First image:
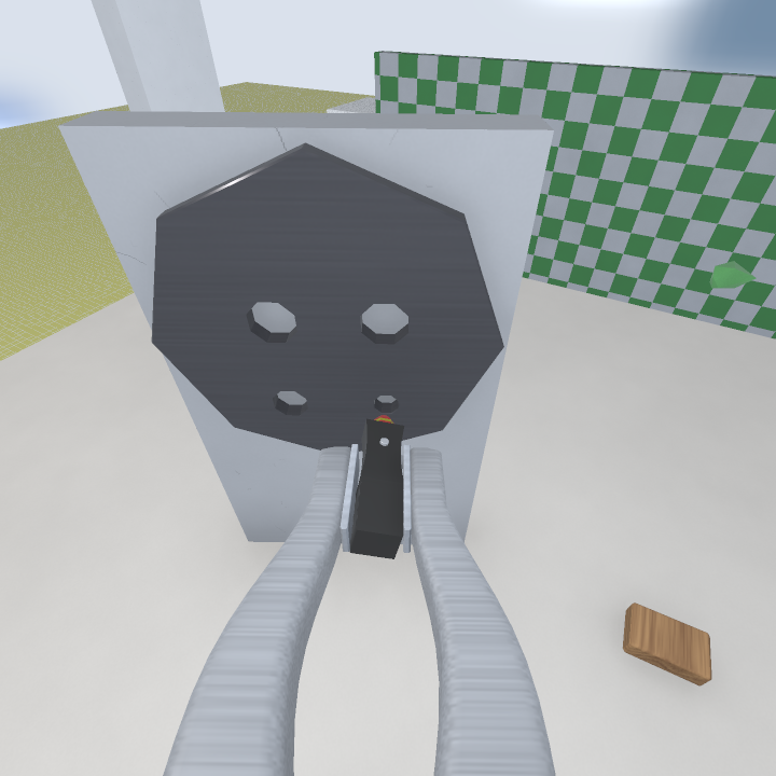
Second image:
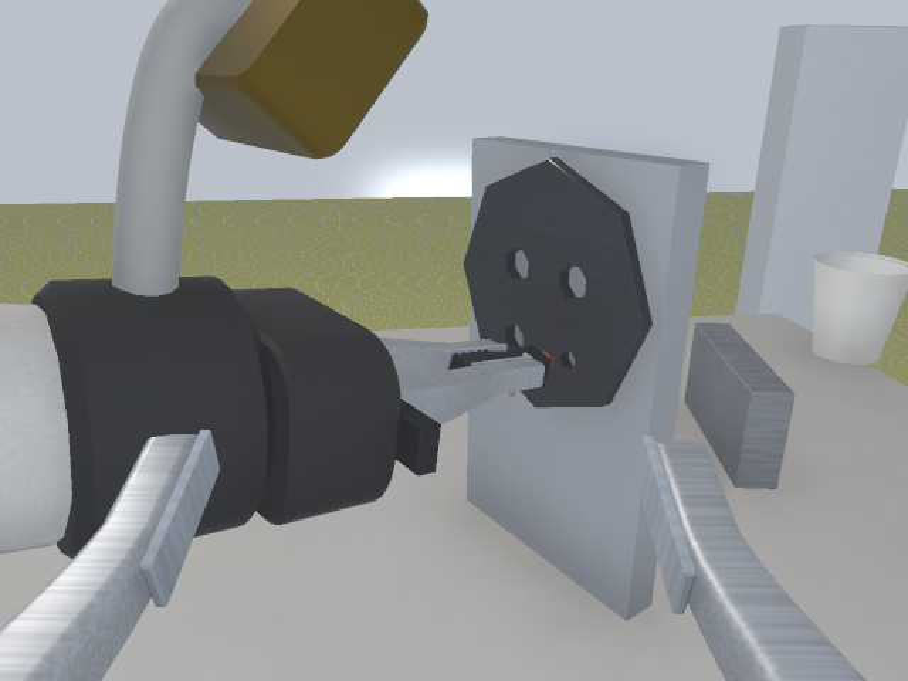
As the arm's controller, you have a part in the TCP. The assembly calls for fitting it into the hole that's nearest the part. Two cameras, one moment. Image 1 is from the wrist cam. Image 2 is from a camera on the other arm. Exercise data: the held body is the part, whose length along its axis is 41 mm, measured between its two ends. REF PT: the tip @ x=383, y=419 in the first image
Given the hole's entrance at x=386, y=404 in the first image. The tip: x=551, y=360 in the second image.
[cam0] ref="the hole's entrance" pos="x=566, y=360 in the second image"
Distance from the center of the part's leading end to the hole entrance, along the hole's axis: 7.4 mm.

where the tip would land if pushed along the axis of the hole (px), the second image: x=566, y=355
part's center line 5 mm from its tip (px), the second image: x=540, y=361
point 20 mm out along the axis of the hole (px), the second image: x=524, y=373
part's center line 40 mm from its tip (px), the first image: x=376, y=539
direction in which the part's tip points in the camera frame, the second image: [0.80, -0.08, 0.60]

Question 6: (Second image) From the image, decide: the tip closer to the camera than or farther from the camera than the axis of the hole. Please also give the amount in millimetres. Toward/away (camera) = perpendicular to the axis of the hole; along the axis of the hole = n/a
closer, 0.5 mm
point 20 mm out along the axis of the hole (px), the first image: x=383, y=458
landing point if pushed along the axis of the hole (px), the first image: x=384, y=400
